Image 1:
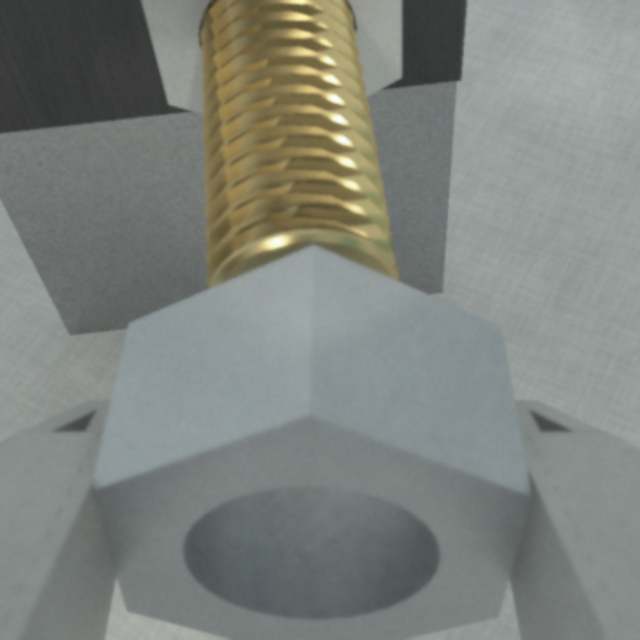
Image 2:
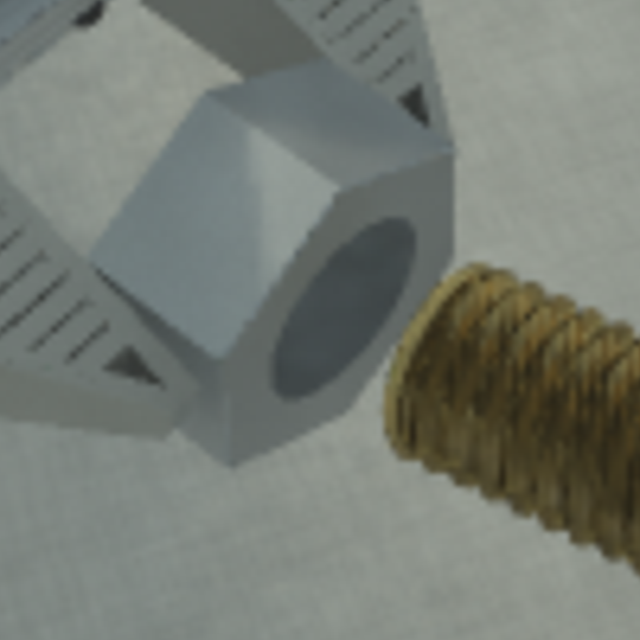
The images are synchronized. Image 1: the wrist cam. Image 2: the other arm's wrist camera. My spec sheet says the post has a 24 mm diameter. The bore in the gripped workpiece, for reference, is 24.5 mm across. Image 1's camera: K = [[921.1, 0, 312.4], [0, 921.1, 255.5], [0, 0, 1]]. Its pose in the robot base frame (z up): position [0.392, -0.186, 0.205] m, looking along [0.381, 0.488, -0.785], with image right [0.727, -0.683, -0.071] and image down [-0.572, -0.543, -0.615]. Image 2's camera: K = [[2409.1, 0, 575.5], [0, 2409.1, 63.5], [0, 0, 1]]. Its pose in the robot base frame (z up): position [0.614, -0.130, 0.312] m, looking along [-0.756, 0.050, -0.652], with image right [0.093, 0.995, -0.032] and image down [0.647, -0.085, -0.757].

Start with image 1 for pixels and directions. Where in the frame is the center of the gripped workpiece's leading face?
[315, 391]

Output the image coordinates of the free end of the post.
[305, 298]

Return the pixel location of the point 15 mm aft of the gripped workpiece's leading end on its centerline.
[312, 509]

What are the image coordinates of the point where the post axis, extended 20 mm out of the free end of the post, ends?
[320, 449]

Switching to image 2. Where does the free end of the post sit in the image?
[440, 357]

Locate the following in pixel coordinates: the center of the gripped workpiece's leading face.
[345, 308]

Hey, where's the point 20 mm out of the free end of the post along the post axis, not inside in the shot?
[298, 289]

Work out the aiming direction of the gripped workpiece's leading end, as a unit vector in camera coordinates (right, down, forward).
[0.78, 0.50, -0.37]

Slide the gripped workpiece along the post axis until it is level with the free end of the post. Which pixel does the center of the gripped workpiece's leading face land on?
[440, 353]

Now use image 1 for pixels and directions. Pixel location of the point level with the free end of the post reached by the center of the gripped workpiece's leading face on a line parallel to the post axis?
[305, 296]

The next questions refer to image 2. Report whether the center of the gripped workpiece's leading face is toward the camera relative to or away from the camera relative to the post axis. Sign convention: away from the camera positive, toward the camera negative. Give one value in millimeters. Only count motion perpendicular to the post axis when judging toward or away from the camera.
-0.5

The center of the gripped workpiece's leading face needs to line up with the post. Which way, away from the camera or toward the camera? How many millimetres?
away, 0.5 mm

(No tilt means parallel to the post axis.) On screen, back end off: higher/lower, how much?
Higher, 9.9°

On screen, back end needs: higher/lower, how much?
Lower, 9.9°

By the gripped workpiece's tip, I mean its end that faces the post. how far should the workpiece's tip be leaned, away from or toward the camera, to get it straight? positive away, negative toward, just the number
-4.5°

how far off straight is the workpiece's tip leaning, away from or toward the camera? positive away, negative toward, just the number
+4.5°

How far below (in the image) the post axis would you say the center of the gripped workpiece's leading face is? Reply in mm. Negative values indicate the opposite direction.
-0.3

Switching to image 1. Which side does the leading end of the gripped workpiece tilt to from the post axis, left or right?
right
